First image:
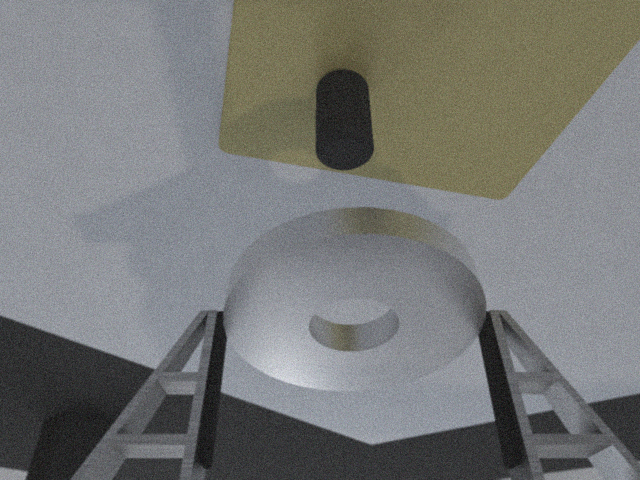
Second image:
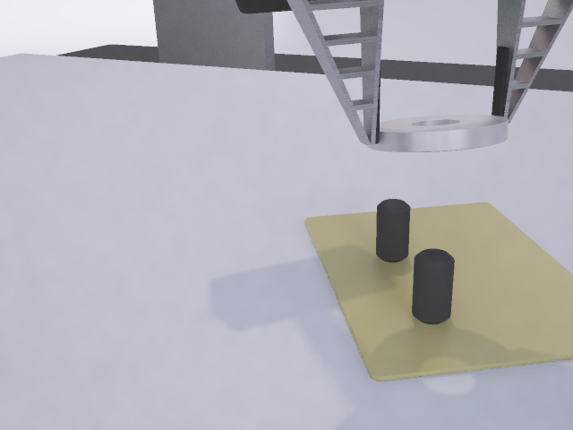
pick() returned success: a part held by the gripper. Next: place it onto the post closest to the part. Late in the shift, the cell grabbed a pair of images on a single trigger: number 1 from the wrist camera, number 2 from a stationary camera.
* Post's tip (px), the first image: (344, 155)
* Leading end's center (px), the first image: (351, 299)
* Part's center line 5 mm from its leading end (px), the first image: (353, 318)
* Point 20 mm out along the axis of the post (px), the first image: (347, 213)
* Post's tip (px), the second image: (434, 254)
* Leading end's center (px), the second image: (435, 141)
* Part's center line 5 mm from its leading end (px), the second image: (435, 127)
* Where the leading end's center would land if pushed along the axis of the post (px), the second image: (430, 251)
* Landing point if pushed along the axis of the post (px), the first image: (345, 146)
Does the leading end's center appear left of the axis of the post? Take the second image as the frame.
Yes
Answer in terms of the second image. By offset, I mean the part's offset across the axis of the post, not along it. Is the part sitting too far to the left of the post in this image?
Yes
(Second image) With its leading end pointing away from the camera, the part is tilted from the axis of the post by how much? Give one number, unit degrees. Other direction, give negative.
-8.2
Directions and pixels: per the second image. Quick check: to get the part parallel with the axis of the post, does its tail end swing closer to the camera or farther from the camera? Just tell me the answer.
Closer
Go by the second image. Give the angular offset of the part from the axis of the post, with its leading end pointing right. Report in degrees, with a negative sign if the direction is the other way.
4.7
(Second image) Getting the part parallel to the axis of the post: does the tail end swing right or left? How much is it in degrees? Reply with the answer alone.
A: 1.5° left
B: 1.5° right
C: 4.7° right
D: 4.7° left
C
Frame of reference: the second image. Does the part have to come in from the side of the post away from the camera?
Yes
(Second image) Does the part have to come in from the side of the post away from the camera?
Yes
